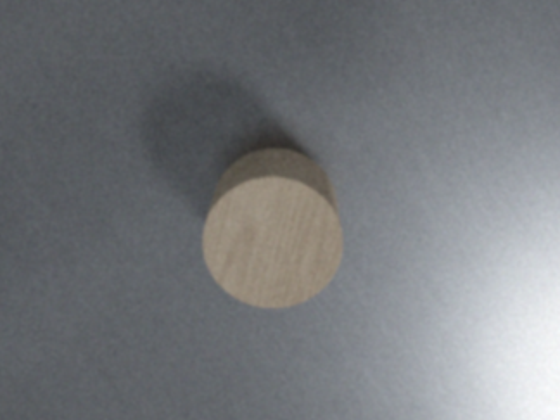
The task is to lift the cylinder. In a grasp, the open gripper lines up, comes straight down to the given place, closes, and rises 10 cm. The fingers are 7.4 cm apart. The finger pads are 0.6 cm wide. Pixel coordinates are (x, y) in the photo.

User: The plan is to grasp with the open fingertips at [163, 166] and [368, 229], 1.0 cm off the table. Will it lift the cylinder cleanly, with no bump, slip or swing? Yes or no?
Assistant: Yes
